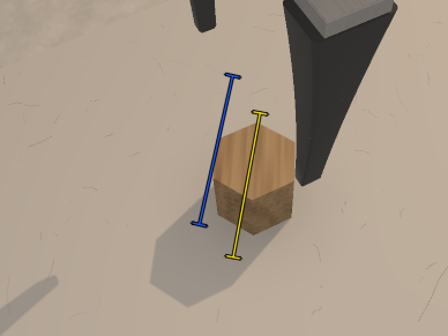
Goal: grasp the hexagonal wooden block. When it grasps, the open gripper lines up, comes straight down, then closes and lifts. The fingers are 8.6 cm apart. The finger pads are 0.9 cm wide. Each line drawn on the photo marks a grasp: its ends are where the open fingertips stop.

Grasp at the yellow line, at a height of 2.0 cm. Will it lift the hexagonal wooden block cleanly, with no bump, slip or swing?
Yes.
